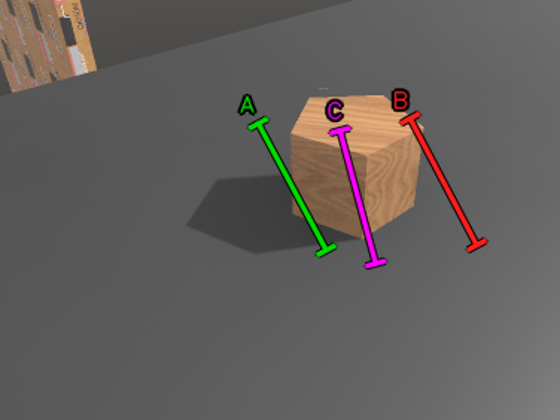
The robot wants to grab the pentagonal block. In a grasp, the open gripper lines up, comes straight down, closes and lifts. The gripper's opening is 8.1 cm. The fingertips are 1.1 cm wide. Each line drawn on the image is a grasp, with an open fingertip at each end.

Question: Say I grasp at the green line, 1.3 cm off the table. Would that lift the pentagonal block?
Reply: No
